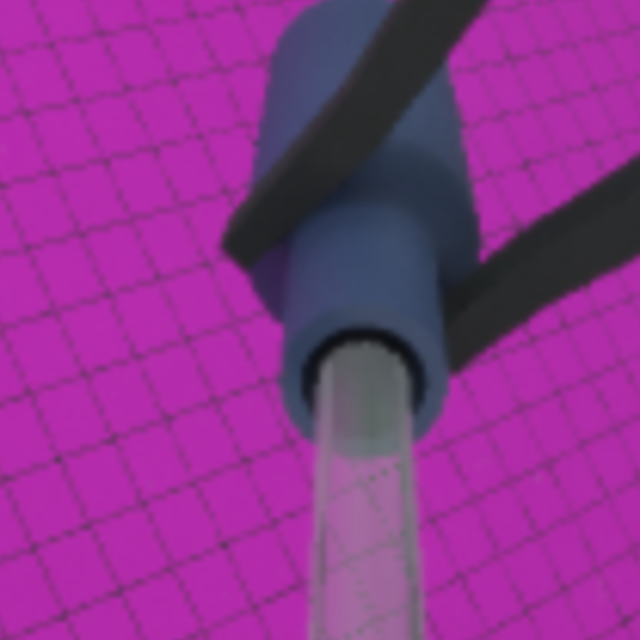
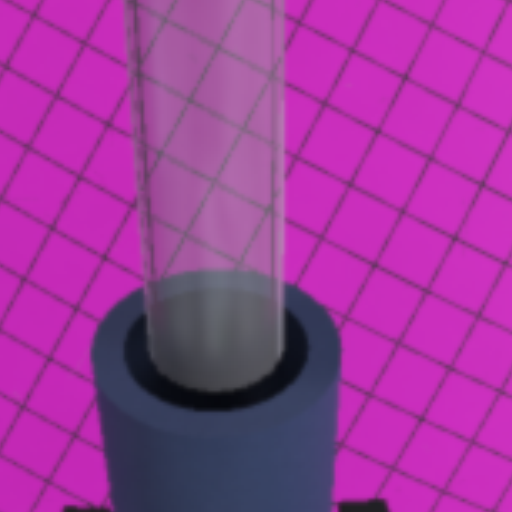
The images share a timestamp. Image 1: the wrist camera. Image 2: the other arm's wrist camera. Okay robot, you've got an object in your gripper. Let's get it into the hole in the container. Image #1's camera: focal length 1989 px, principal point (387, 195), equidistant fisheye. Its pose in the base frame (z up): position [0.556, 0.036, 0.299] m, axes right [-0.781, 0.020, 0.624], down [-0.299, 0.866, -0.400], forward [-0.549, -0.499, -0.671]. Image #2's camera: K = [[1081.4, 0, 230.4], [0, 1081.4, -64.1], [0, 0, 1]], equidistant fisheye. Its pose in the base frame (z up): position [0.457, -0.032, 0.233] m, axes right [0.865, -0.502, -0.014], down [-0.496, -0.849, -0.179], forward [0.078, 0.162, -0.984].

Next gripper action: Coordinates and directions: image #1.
It's lined up and straight, so guide it straight in.
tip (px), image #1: (363, 384)
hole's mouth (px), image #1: (363, 383)
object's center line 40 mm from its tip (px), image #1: (366, 585)
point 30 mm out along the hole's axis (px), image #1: (365, 525)
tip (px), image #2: (215, 344)
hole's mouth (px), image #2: (216, 346)
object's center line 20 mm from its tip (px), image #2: (206, 81)
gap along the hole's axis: 0 mm
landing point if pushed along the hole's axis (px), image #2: (216, 346)
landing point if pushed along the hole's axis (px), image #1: (363, 383)
